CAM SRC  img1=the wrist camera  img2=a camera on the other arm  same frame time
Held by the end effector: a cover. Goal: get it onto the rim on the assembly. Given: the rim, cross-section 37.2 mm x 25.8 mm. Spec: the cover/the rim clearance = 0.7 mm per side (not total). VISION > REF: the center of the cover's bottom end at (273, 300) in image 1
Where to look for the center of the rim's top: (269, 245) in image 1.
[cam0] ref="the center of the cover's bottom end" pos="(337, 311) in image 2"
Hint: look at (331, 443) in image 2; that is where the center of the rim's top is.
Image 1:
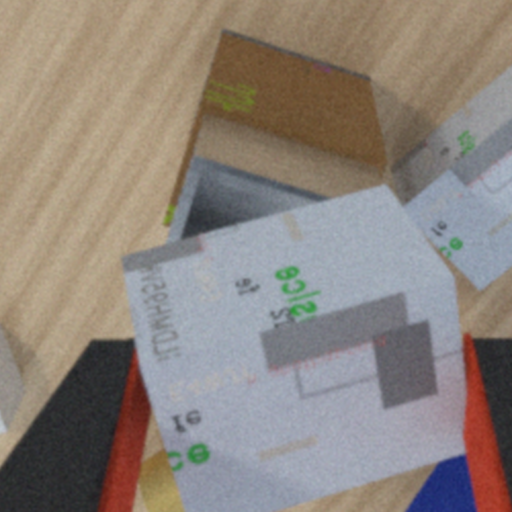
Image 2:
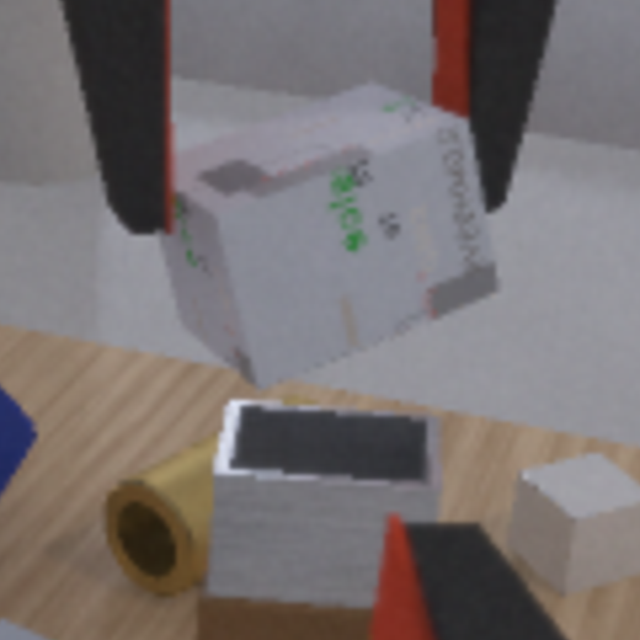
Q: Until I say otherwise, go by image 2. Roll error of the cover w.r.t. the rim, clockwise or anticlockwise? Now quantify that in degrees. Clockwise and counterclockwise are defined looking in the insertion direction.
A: anticlockwise, 28.9°
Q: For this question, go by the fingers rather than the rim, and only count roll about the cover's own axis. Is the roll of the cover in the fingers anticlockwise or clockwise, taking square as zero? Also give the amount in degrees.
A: anticlockwise, 9.4°
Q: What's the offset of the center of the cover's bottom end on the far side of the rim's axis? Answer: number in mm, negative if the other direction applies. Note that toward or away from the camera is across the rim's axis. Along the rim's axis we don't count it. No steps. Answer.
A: -3
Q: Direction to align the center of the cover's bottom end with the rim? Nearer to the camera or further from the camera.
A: further
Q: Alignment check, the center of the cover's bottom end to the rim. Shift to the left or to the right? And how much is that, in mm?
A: 0 mm
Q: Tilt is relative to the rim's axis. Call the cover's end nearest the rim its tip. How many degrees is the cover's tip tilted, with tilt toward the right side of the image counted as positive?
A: 14.5°
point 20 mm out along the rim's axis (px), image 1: (266, 297)
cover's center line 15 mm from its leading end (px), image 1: (294, 353)
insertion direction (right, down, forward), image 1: [0.01, -0.40, 0.92]
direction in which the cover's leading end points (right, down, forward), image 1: [-0.23, -0.45, 0.86]
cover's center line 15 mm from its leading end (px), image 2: (318, 225)
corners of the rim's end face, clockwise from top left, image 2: (229, 399), (440, 415), (441, 490), (213, 472)
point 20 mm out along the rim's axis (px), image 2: (338, 335)
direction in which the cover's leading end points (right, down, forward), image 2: [0.27, 0.89, 0.36]
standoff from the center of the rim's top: 26 mm
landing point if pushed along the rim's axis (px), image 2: (328, 451)
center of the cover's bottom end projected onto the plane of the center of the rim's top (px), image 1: (276, 233)
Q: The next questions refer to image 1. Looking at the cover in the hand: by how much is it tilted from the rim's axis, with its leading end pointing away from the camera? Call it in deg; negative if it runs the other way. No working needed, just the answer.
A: -2.8
